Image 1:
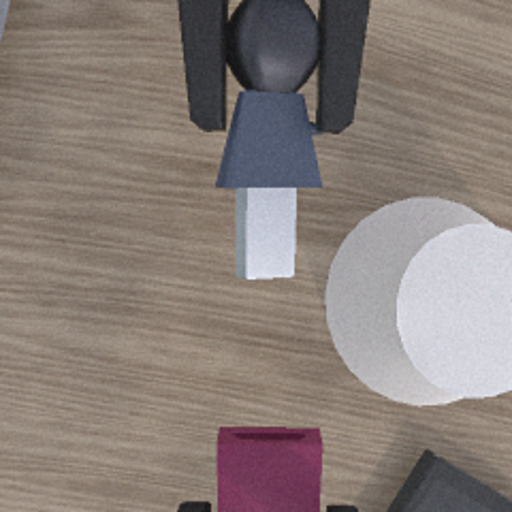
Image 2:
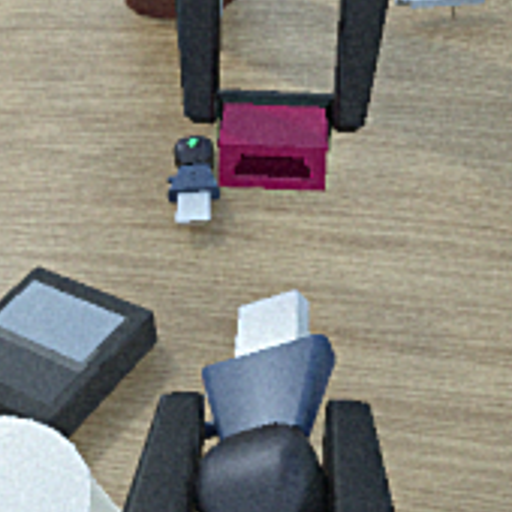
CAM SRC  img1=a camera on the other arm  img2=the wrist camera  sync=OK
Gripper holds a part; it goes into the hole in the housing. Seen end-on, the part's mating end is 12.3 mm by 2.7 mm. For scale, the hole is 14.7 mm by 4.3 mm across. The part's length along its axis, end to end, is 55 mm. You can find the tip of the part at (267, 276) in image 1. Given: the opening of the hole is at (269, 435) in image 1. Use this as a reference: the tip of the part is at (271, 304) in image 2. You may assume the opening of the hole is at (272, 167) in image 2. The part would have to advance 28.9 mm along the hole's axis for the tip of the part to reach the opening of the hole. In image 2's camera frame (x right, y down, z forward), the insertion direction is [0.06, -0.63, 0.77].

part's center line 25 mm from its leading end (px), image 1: (270, 148)
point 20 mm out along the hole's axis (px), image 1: (271, 333)
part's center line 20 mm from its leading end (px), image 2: (267, 376)
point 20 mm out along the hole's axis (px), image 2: (269, 221)
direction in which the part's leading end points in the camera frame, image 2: [0.06, -0.60, 0.80]
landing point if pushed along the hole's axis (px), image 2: (274, 217)
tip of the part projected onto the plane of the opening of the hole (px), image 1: (265, 416)

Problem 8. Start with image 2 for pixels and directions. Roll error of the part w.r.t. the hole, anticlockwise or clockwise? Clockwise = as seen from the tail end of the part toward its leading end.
anticlockwise

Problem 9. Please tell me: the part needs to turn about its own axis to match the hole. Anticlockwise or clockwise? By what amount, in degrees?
23 degrees clockwise

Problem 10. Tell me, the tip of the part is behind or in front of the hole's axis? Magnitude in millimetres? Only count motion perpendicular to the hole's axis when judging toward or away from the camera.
10.6 mm behind

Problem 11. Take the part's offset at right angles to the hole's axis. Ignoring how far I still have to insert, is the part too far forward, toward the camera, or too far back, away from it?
It's too far back.

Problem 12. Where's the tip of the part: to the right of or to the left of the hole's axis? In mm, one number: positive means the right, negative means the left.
+0.9

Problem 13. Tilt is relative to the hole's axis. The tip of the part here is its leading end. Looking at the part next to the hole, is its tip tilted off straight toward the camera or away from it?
Its tip is tilted off away from the camera.

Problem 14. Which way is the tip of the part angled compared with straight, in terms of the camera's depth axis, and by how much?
Away from the camera, 2°
